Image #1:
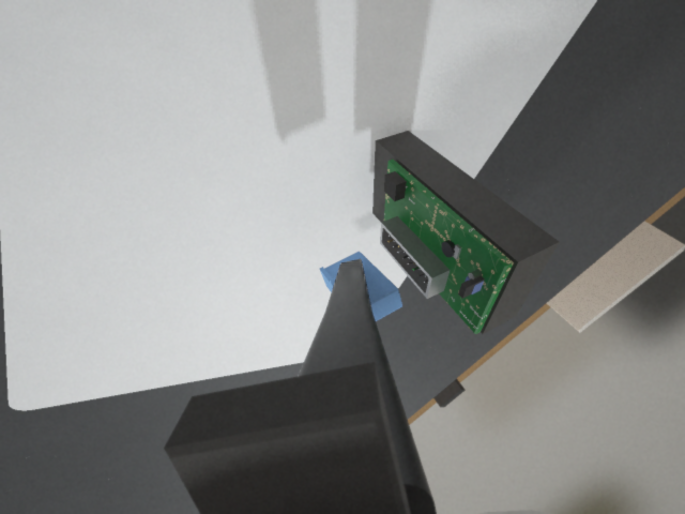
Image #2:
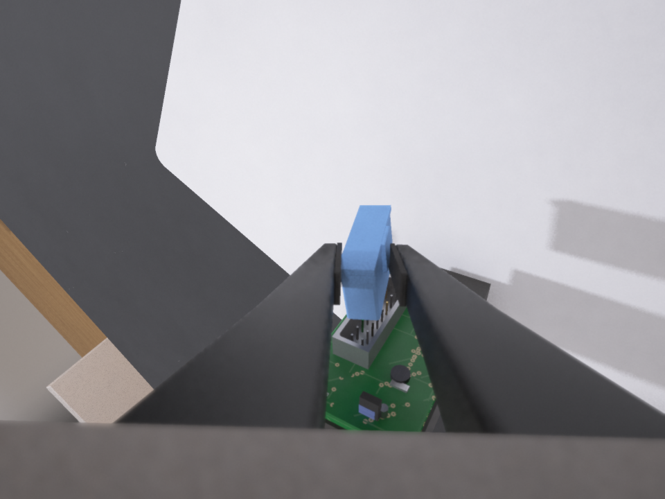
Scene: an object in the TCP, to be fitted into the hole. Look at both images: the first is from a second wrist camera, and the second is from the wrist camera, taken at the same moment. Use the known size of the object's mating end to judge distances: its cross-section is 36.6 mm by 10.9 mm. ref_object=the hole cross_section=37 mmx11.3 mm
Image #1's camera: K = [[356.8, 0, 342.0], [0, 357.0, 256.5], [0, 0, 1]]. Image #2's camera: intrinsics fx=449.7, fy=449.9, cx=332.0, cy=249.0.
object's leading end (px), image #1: [379, 276]
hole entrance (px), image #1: [403, 259]
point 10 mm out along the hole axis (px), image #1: [385, 266]
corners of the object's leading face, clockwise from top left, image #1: [358, 249], [398, 287], [403, 307], [364, 267]
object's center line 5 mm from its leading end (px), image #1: [369, 281]
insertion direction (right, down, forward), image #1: [0.89, -0.36, 0.29]
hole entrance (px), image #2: [375, 307]
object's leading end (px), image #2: [372, 284]
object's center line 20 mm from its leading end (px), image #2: [366, 236]
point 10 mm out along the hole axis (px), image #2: [376, 288]
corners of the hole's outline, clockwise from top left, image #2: [382, 274], [408, 283], [366, 347], [338, 335]
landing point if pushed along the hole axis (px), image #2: [371, 314]
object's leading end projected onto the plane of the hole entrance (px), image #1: [407, 264]
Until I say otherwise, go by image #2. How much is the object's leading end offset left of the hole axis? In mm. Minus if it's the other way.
+1
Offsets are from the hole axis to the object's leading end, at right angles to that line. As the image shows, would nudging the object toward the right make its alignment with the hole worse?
No
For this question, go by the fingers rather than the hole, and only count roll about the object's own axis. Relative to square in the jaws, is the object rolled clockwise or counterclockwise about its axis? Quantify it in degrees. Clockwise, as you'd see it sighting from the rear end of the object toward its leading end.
clockwise, 12 deg
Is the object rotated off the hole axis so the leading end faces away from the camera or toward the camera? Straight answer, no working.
toward
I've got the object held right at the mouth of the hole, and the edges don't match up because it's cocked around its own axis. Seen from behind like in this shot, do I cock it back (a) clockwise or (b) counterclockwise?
a
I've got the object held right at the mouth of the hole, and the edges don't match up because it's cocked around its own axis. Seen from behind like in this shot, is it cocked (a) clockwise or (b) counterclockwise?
b
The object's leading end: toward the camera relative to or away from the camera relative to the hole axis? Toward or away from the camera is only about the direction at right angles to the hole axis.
toward
